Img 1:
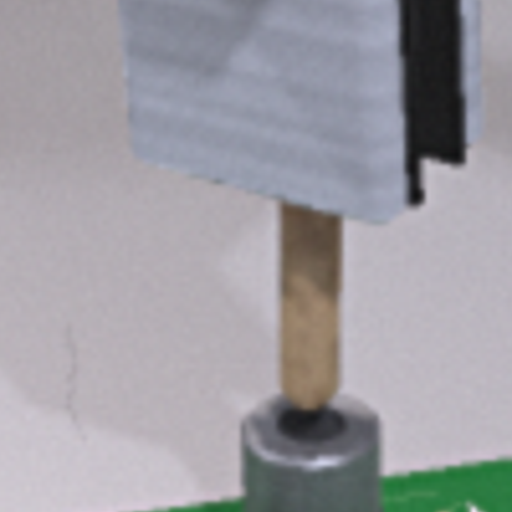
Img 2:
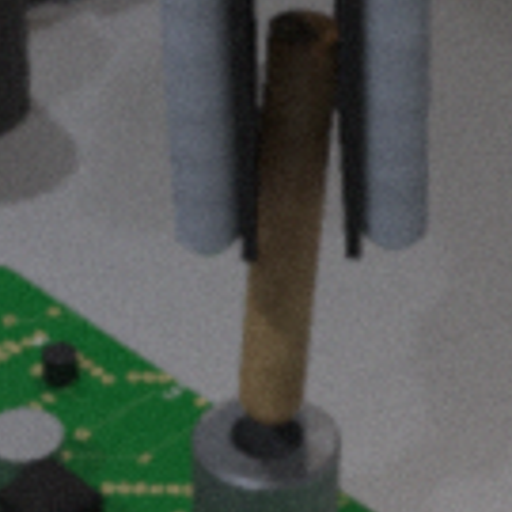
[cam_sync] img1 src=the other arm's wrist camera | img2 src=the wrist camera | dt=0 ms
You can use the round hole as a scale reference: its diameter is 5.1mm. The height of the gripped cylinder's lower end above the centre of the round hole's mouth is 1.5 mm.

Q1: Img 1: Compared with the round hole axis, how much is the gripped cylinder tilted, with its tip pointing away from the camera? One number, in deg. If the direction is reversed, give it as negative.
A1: -2
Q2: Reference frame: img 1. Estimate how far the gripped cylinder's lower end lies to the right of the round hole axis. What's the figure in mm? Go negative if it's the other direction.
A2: -0.1
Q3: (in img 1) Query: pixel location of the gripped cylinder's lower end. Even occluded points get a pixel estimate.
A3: (309, 404)
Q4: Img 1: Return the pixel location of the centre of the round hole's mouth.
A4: (310, 423)
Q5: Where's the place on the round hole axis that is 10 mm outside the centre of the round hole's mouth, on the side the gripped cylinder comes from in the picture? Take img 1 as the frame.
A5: (308, 302)
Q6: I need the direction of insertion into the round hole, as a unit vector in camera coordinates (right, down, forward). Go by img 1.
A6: [0.05, 0.89, 0.45]
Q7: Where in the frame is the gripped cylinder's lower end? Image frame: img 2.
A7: (268, 416)
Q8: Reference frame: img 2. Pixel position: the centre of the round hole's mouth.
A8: (266, 435)
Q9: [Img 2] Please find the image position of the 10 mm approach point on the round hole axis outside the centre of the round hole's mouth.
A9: (271, 316)
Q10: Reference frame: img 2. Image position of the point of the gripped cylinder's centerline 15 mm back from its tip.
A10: (286, 232)
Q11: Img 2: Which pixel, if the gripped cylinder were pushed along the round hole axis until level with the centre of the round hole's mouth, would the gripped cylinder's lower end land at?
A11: (268, 433)
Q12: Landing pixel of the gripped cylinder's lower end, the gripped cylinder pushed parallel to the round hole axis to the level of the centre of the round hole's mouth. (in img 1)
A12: (309, 422)
